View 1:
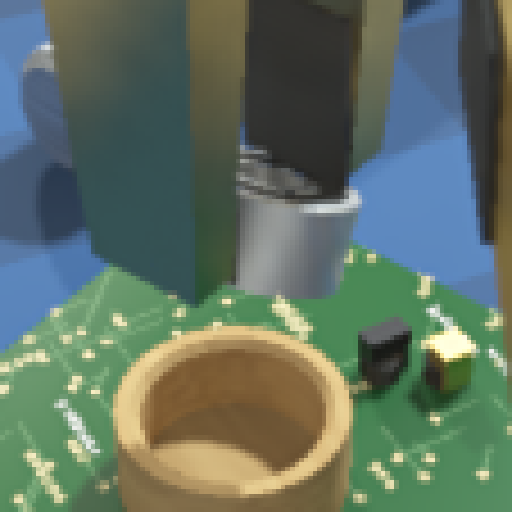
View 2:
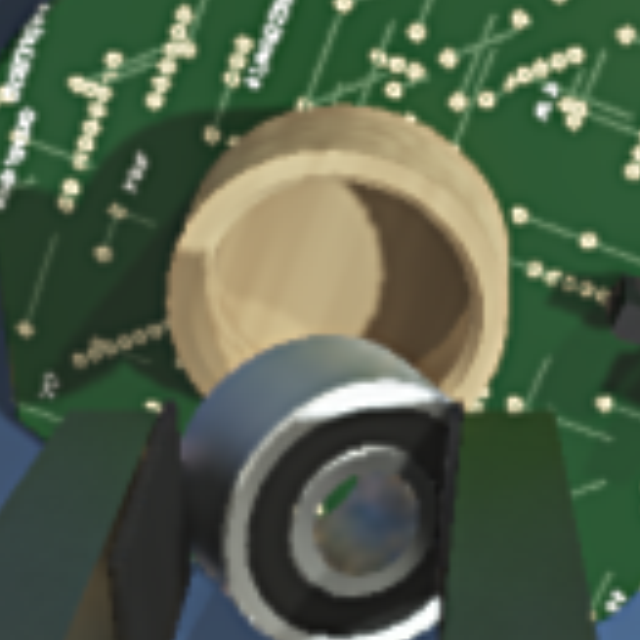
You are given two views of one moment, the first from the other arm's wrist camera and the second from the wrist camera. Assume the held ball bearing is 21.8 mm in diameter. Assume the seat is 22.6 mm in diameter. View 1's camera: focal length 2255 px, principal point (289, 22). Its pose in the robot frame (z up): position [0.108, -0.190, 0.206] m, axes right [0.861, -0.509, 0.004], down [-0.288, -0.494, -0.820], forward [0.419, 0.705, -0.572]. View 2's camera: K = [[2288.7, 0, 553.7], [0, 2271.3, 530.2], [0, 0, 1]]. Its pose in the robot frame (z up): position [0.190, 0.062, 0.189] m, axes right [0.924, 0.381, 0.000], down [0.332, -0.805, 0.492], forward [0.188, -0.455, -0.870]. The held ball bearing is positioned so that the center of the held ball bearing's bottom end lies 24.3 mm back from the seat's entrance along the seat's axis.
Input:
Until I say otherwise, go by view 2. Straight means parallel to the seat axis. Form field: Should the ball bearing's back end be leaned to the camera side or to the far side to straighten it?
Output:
The back end should be leaned 9.8° to the far side.
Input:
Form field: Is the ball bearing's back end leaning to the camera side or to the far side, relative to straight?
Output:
The back end leans 9.8° to the camera side.
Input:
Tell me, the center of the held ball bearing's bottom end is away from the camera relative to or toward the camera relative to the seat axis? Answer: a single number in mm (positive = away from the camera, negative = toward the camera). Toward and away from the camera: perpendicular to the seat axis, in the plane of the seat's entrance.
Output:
+2.3
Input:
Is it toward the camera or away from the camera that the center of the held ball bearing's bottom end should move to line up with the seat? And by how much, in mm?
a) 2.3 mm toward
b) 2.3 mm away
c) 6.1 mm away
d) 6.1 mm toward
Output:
a
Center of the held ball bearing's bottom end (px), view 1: (246, 262)
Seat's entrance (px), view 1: (232, 407)
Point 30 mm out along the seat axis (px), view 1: (230, 215)
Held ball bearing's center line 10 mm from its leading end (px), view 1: (267, 180)
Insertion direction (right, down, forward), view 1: [0.00, 0.82, 0.57]
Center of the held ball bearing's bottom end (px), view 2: (310, 470)
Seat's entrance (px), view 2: (337, 311)
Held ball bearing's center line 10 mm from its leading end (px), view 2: (363, 521)
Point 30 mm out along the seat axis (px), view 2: (303, 478)
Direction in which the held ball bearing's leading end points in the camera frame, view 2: [-0.47, -0.39, 0.79]
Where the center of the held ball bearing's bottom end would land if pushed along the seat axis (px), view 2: (336, 336)
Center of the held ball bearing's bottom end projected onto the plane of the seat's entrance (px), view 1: (247, 416)
